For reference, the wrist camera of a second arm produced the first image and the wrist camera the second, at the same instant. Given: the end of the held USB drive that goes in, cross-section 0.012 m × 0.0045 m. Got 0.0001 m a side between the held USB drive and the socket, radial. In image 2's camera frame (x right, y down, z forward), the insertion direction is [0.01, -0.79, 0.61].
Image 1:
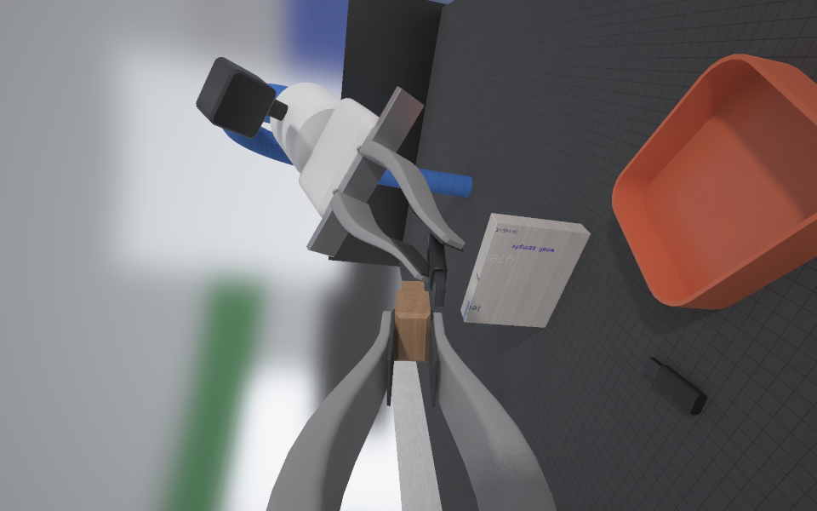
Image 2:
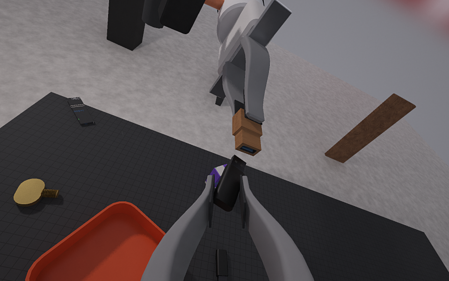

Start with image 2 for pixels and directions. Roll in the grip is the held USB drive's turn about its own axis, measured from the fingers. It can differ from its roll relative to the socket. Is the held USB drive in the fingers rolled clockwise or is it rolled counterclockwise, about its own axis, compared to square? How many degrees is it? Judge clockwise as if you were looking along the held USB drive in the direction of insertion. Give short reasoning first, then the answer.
Across its tip, its midline runs from (233, 155) to (245, 164)
Square in the fingers, that would run from (231, 158) to (246, 161)
So it's rolled about 31° clockwise
So: clockwise, 31°
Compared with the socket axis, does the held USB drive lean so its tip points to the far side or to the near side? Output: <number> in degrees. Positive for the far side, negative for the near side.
13
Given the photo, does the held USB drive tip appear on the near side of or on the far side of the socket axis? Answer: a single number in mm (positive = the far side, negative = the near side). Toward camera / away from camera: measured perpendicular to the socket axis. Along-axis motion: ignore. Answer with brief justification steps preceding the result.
Image 2: tip at (239, 159), socket at (248, 149)
Image 1: tip at (439, 298), socket at (412, 298)
Let g be the gap along the axis, d the offset away from image 2's camera, and s the offset to the right in image 2
s ≈ -7.4 mm
In image 2 it looks 7.7 mm out along the axis: 0.82 g + 0.58 d + 0.02 s = 7.7
In image 1 it looks 0.4 mm out along the axis: 0.42 g - 0.56 d - 0.72 s = 0.4
Solving: g = 2.2 mm, d = 10.4 mm
So: 10.4
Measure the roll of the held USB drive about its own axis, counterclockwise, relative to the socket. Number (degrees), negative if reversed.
2
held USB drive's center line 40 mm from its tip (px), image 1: (435, 245)
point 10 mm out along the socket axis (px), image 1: (412, 290)
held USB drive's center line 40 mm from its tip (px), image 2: (223, 201)
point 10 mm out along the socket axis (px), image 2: (248, 160)
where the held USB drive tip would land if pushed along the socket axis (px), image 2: (239, 157)
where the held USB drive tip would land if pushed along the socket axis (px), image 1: (439, 300)
